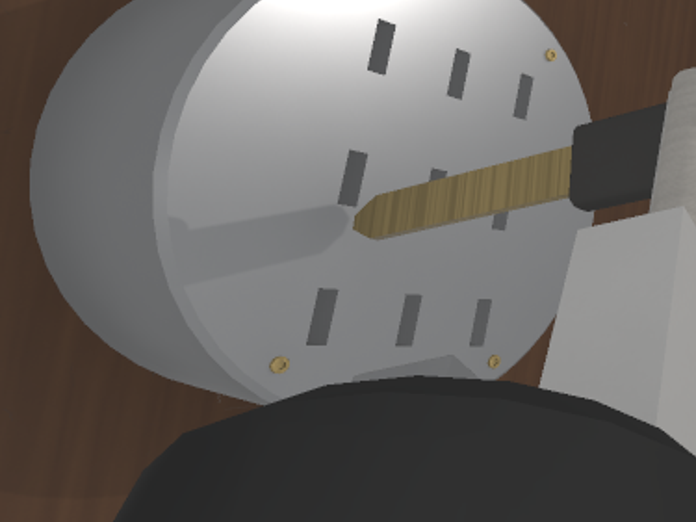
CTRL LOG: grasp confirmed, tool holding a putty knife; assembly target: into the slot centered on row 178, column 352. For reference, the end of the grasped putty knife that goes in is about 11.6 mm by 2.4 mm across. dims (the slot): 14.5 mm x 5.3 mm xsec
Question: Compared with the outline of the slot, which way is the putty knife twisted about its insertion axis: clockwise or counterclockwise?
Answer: It's twisted clockwise.
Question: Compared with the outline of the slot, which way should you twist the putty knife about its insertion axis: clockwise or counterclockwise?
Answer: Twist it counterclockwise.
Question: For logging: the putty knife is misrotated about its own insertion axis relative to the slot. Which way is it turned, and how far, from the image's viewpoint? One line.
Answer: clockwise 5 degrees
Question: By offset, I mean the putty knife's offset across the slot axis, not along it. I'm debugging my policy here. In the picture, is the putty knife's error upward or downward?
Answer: Downward
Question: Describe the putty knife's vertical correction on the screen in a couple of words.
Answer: Move it up
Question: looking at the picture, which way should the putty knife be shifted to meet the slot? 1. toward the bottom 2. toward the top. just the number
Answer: 2
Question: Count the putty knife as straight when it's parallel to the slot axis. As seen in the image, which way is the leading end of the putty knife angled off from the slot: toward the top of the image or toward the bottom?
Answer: bottom
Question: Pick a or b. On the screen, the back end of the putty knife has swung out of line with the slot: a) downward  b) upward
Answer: b
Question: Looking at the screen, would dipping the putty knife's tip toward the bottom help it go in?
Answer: No
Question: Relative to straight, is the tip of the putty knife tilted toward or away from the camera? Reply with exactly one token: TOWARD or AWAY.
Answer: TOWARD
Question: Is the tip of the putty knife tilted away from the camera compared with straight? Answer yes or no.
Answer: no
